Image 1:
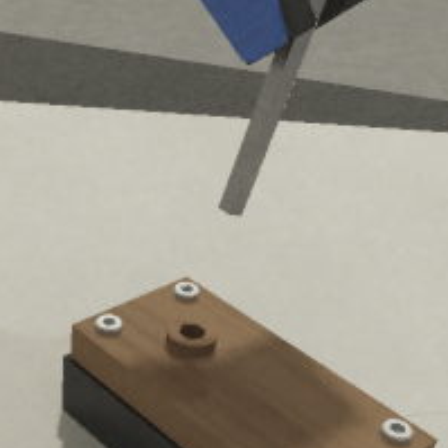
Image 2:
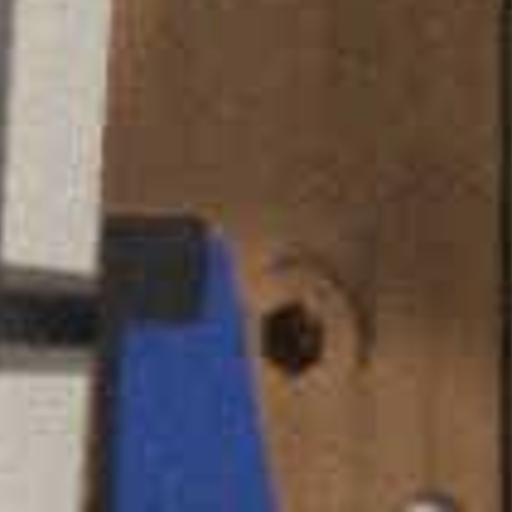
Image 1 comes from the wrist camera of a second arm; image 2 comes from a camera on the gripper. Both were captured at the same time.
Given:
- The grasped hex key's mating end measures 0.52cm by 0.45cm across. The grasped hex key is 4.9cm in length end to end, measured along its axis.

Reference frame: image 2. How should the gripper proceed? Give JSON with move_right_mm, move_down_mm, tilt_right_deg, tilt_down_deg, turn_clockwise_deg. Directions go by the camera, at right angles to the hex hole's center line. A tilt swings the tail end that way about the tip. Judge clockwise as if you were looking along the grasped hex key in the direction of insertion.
{"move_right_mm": 2.0, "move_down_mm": 2.6, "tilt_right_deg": 10, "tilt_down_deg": 5, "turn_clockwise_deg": 3}
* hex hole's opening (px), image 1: (192, 331)
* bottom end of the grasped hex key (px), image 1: (230, 210)
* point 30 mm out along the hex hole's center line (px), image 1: (214, 194)
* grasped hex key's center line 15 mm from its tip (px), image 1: (261, 130)
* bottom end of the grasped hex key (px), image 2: (223, 332)
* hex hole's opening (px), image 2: (293, 338)
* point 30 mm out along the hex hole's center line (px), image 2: (249, 380)
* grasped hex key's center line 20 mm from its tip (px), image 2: (123, 325)
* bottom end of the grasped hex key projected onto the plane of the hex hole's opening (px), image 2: (268, 301)
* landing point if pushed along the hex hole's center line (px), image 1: (208, 333)
